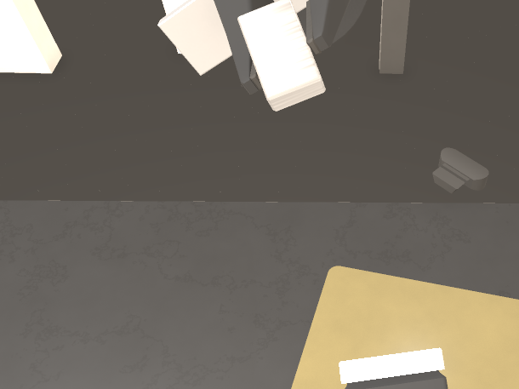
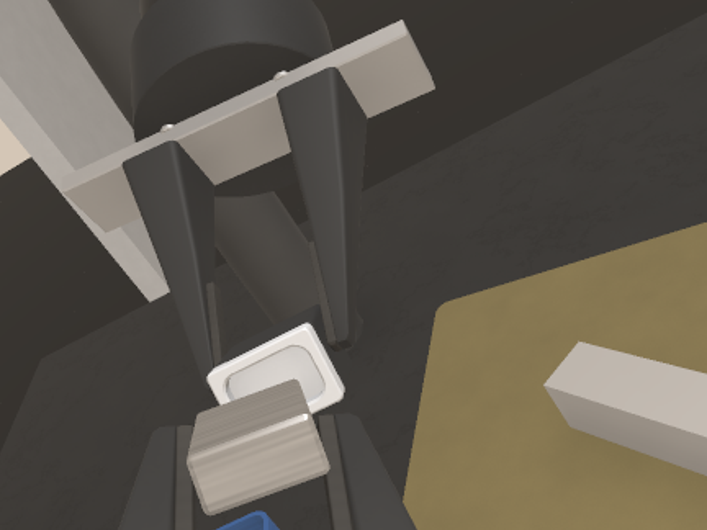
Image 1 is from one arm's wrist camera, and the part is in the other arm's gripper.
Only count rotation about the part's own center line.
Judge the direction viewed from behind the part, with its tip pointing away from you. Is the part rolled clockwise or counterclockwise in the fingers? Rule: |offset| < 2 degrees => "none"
Counterclockwise

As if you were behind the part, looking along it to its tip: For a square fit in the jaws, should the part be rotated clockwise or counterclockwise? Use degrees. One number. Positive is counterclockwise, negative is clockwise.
-16

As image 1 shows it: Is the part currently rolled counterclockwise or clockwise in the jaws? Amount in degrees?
16 degrees clockwise

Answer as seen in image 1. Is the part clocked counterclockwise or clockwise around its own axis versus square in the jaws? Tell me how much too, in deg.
16 degrees clockwise
